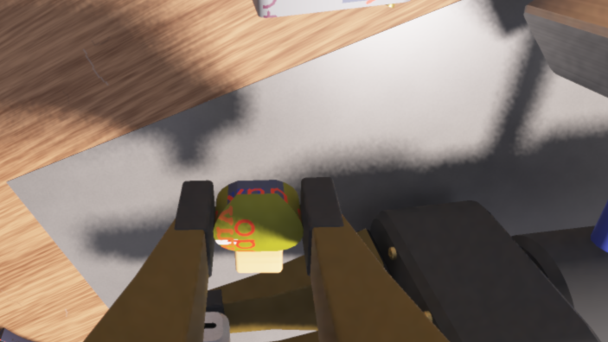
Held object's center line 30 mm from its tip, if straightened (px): (257, 196)
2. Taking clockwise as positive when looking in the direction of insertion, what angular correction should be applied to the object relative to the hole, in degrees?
-3°
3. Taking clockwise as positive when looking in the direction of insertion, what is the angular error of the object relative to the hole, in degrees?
3°
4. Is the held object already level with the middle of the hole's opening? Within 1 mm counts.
No
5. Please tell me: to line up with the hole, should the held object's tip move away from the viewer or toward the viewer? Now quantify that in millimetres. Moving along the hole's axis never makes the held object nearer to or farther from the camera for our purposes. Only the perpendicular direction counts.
Away, 1.1 mm
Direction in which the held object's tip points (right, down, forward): [0.06, 0.83, 0.55]
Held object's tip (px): (258, 270)
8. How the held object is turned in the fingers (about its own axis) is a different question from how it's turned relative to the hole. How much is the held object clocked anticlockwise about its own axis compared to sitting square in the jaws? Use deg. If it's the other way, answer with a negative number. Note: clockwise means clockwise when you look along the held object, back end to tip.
0
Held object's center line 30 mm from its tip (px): (257, 196)
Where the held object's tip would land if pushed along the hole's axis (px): (260, 323)
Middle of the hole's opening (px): (194, 326)
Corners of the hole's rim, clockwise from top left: (173, 324), (216, 322), (216, 328), (173, 330)
